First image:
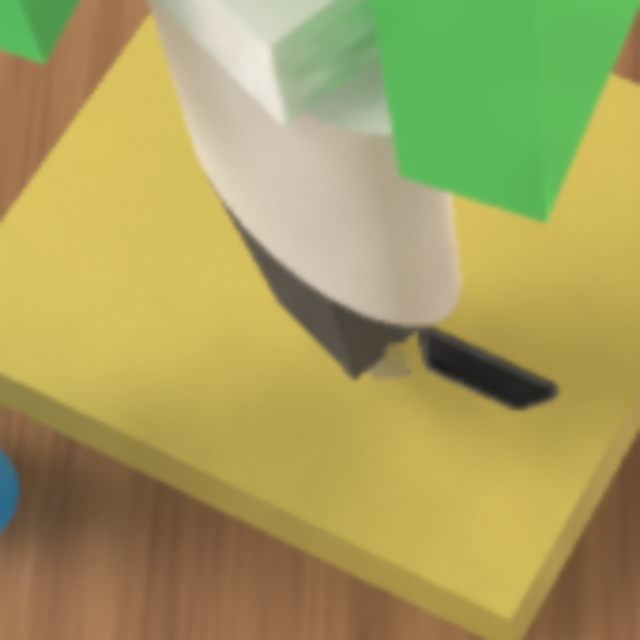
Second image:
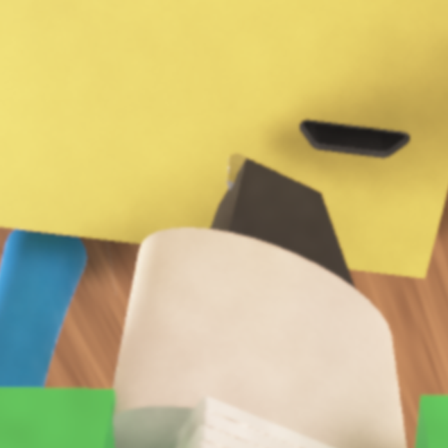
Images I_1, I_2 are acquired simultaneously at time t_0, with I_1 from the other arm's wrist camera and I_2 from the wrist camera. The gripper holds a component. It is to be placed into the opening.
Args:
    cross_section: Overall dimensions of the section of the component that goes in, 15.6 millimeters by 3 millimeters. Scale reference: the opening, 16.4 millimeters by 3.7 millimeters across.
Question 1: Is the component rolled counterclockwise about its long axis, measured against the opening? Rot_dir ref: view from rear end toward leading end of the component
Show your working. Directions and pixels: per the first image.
Across its leading end, its midline runs from (347, 351) to (364, 337)
Matched to the opening, that would run from (350, 353) to (361, 335)
So it's rolled about 20° clockwise
Answer: No

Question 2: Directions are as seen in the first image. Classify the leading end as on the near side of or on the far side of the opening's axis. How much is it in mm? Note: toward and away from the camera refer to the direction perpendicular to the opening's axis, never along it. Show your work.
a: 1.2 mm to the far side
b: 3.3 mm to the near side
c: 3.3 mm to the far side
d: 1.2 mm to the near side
The first image: leading end at (356, 344), opening at (482, 372)
The second image: leading end at (270, 175), opening at (353, 140)
Let g be the gap along the axis, d the offset away from the first image's camera, and s the offset to the right in the first image
s ≈ -13.3 mm
In the first image it looks 4.5 mm out along the axis: 0.45 g + 0.89 d + 0.05 s = 4.5
In the second image it looks 4.0 mm out along the axis: 0.48 g - 0.82 d - 0.32 s = 4.0
Solving: g = 5.0 mm, d = 3.3 mm
Answer: c
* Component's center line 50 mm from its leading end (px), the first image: (298, 89)
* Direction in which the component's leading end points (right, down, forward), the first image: [-0.02, 0.38, 0.92]
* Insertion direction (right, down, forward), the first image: [-0.02, 0.38, 0.92]
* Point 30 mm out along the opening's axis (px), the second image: (365, 245)
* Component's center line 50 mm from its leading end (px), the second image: (266, 388)
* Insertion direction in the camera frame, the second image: [0.02, -0.50, 0.86]
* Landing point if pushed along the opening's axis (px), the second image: (270, 159)
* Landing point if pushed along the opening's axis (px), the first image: (360, 365)

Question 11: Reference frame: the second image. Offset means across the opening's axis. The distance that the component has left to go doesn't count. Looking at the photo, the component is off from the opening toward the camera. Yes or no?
No

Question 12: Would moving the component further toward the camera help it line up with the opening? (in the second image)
Yes
